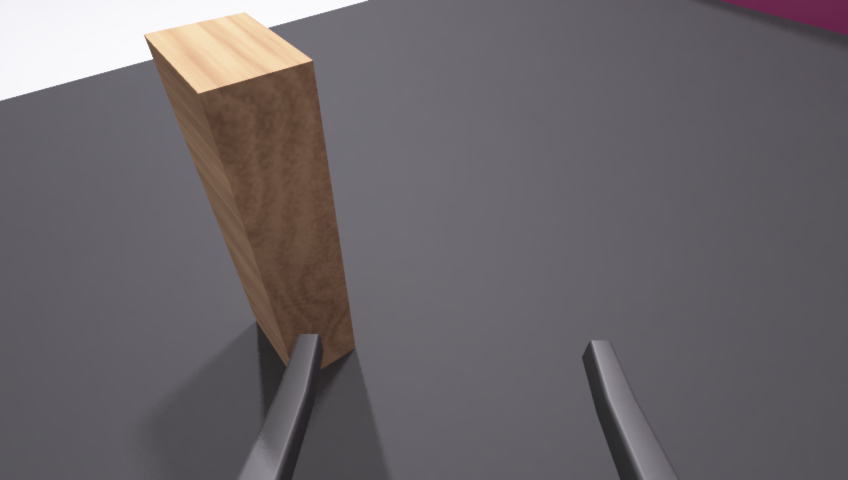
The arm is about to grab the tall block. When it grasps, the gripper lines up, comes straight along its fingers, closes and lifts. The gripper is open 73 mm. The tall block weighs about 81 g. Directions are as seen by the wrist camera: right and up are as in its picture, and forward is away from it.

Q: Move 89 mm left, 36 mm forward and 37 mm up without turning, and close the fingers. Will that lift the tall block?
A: No.

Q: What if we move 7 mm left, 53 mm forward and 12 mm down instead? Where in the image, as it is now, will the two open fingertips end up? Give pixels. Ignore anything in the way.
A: [333, 344] and [521, 348]
